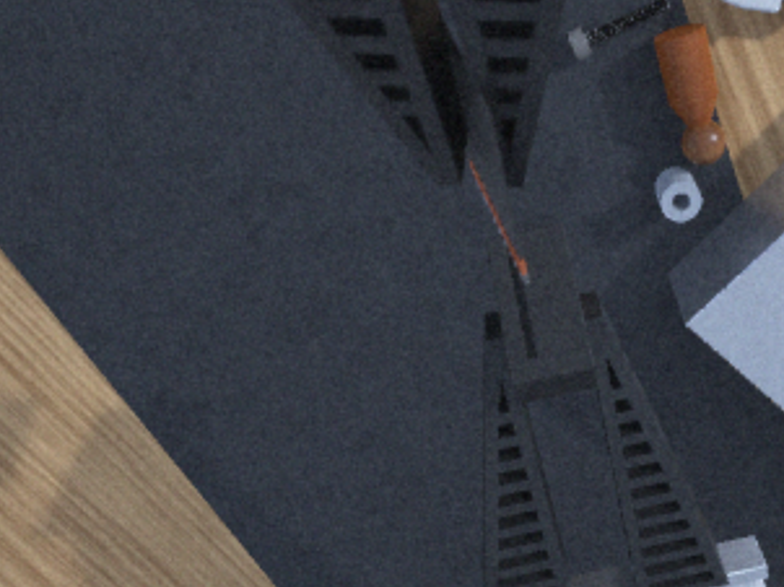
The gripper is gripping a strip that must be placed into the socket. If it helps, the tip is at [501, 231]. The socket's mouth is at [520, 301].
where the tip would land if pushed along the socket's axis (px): [515, 273]
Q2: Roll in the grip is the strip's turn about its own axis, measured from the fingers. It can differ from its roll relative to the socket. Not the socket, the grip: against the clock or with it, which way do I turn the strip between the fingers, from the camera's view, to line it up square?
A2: with
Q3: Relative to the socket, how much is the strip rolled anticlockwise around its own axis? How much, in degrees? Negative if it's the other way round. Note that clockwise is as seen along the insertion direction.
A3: 13
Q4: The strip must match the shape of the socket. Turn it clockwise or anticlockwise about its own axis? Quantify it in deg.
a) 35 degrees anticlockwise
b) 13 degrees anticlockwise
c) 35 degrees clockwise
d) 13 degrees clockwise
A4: d
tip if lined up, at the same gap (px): [508, 260]
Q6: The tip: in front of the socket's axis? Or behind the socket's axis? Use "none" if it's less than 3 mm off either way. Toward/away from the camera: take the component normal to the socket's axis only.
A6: behind
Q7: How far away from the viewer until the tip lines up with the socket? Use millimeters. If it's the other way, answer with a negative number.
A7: -7
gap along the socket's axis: 22 mm
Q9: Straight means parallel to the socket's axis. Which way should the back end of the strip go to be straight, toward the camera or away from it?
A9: Toward the camera, by 3°.
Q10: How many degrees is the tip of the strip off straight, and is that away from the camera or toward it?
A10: 3°, toward the camera
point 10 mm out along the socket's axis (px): [515, 283]
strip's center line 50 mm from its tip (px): [462, 75]
